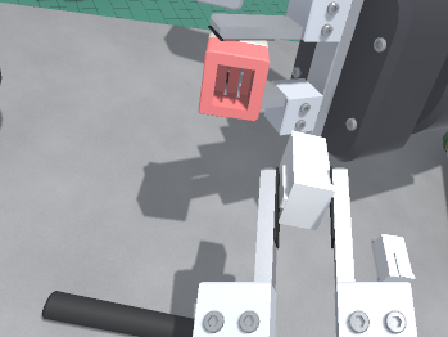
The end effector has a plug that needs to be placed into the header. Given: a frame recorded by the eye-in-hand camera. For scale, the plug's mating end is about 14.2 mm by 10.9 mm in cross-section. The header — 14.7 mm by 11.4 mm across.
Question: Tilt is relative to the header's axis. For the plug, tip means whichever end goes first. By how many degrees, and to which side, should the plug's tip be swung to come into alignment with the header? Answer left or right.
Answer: 4 degrees, left
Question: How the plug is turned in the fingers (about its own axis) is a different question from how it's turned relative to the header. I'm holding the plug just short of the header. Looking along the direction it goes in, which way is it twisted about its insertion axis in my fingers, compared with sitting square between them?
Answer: Clockwise
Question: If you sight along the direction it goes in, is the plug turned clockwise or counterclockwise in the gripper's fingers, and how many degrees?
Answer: Clockwise, 19 degrees
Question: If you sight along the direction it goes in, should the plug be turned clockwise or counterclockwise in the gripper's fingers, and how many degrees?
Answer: Counterclockwise, 19 degrees
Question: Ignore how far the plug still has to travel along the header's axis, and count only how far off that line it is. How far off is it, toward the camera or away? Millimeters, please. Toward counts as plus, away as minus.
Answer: -18.3 mm
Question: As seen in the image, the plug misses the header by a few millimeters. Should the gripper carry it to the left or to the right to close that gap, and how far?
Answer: To the left, 20.2 mm
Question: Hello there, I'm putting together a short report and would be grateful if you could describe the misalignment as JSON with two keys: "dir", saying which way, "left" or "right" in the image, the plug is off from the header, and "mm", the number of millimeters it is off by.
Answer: {"dir": "right", "mm": 20.2}
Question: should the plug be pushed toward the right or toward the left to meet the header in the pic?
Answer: toward the left
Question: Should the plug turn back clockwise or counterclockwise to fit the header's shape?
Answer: counterclockwise
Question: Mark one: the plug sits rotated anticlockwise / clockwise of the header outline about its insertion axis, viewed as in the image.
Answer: clockwise
